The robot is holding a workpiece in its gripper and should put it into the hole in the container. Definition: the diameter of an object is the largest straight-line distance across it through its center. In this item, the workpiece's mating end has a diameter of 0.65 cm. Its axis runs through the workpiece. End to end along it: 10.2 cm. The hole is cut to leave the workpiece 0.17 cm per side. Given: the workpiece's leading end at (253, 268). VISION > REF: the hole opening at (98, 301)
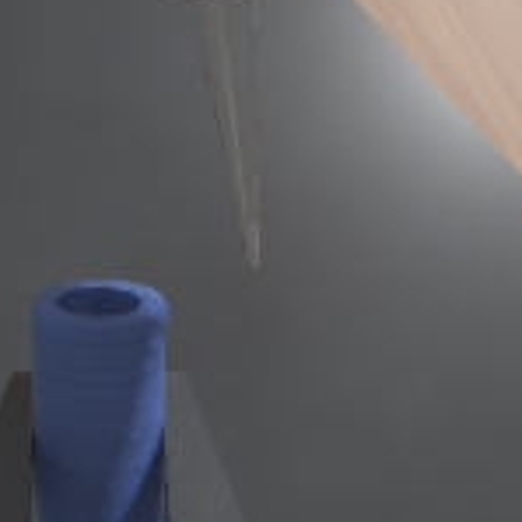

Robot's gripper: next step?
Tilt the workpiece's rear end 8.7 deg right and 11.3 deg towards the camera, pivoting on its tip. Move the workpiece 16.5 mm left and 6.4 mm away from the camera. Then guide it straight in.
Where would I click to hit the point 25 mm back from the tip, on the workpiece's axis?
(225, 18)
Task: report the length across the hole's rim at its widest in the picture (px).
88 px
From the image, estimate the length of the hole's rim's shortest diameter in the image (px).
30 px
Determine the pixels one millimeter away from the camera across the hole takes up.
3.1
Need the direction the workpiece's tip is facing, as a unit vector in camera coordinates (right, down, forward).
[0.14, 0.97, 0.20]
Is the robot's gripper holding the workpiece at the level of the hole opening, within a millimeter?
No
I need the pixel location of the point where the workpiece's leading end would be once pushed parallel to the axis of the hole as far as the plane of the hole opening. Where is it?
(250, 325)
